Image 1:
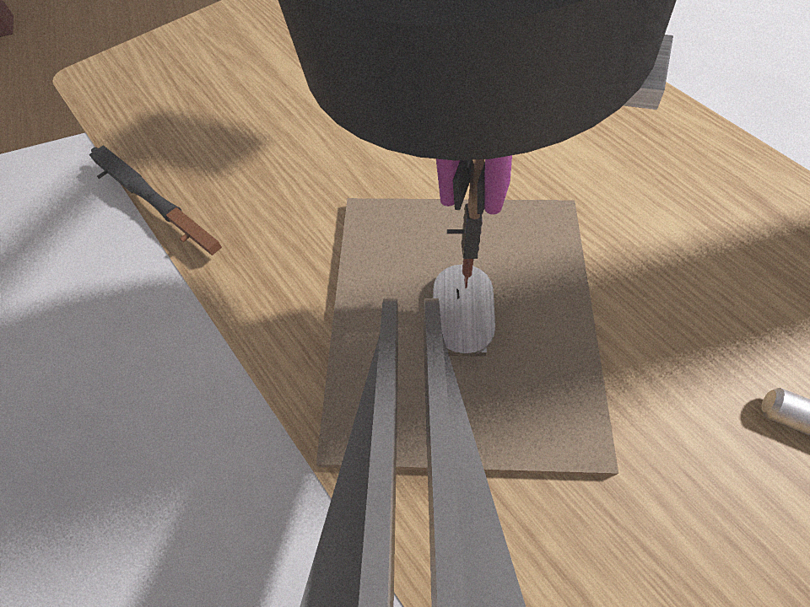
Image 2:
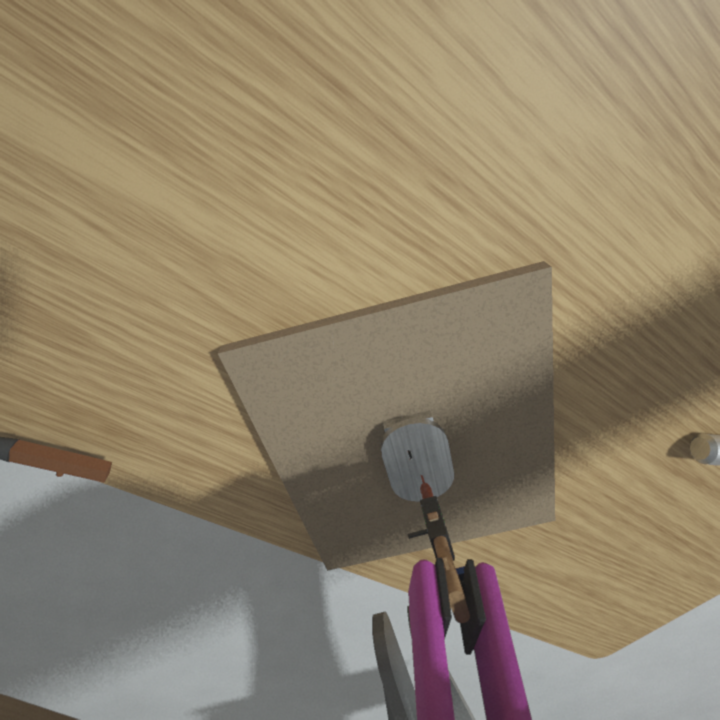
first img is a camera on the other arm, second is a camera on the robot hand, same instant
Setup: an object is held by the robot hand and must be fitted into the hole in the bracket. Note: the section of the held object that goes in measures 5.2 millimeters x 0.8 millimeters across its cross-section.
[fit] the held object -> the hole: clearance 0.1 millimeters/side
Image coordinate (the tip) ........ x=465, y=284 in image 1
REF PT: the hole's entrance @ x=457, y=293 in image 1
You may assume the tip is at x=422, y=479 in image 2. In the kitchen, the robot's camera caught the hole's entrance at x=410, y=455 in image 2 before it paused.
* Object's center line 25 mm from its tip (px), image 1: x=471, y=235
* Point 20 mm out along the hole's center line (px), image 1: x=461, y=268
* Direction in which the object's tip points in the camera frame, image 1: [0.01, 0.69, 0.72]
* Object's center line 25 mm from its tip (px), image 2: x=435, y=524
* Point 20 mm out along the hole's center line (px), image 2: x=420, y=496
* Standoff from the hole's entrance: 11.0 mm
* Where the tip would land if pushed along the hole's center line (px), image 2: x=417, y=457
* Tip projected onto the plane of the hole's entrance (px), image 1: x=463, y=298

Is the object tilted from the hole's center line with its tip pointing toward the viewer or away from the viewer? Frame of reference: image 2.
Away

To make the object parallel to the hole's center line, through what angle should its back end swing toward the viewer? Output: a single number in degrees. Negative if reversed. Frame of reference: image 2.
-15.3

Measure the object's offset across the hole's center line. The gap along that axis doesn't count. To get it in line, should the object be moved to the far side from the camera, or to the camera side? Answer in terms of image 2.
To the camera side, 2.1 mm.

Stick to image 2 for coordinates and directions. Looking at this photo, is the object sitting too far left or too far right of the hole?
It's sitting too far right.

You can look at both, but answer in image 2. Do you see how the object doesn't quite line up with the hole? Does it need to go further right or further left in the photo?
It needs to go further left.

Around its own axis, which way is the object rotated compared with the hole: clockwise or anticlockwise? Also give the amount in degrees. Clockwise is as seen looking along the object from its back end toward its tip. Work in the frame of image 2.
2.4° anticlockwise

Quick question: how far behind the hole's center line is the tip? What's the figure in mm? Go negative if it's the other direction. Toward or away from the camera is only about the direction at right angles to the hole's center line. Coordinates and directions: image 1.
-1.8

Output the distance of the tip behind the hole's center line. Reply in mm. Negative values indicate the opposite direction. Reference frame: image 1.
-1.8

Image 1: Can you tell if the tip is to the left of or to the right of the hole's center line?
Right

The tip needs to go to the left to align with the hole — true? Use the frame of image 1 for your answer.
Yes
